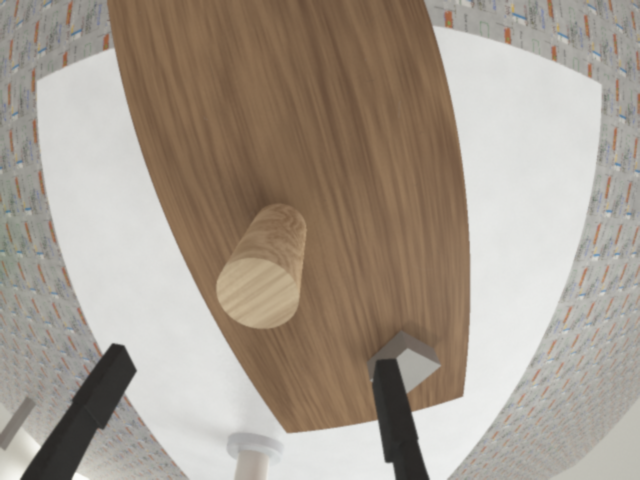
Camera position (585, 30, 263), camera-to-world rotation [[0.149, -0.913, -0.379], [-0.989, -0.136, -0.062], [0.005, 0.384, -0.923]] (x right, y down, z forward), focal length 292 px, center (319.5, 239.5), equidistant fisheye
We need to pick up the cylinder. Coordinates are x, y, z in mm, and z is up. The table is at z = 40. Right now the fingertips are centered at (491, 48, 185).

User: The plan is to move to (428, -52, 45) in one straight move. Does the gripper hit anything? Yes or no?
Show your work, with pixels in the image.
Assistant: Path of the gripper's tip: (239, 372) to (379, 315)
Height above the table: 145 mm to 5 mm
Nothing is in the way.
Answer: No

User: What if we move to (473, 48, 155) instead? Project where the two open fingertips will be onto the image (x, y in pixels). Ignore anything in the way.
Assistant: (162, 343) and (356, 352)

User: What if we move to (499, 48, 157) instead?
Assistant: (152, 311) and (369, 317)
